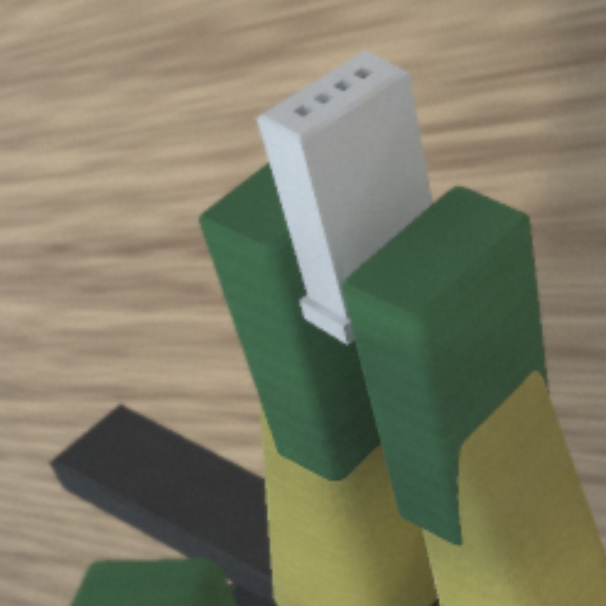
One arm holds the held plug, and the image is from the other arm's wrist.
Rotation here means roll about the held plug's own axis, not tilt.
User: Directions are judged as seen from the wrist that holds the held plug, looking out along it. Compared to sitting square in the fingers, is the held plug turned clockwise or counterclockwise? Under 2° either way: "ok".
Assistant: counterclockwise
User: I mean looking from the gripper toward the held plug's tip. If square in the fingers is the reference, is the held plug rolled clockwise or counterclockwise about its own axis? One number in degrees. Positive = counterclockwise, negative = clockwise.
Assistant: 6
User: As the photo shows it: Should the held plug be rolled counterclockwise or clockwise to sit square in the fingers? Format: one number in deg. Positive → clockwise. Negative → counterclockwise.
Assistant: -6
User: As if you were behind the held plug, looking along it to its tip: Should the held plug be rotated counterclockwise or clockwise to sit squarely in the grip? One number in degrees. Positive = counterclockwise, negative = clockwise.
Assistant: -6
